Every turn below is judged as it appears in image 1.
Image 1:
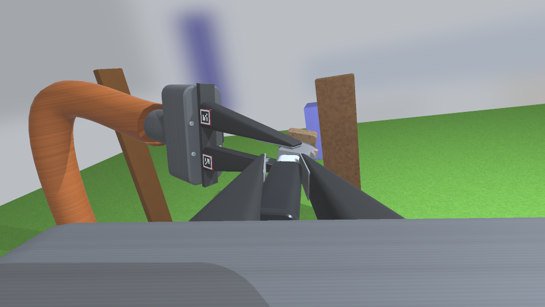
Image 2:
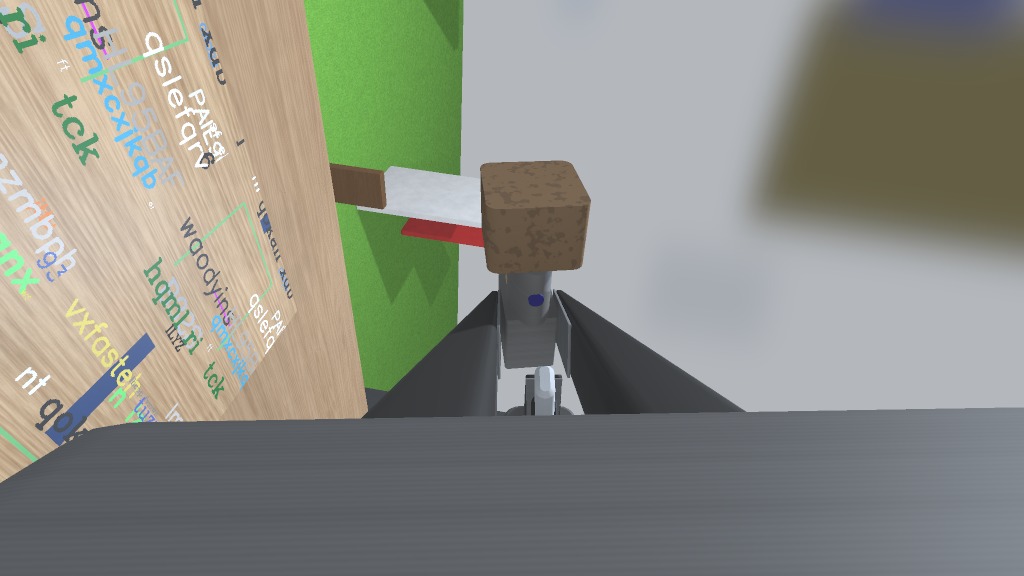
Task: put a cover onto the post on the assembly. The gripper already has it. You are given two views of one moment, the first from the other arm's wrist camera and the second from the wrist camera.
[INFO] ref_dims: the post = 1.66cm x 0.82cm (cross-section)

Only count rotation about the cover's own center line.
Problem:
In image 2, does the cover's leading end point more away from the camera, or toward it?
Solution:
Away
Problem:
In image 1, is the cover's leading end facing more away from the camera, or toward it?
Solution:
Toward
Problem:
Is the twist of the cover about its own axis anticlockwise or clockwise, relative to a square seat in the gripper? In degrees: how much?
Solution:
6° clockwise
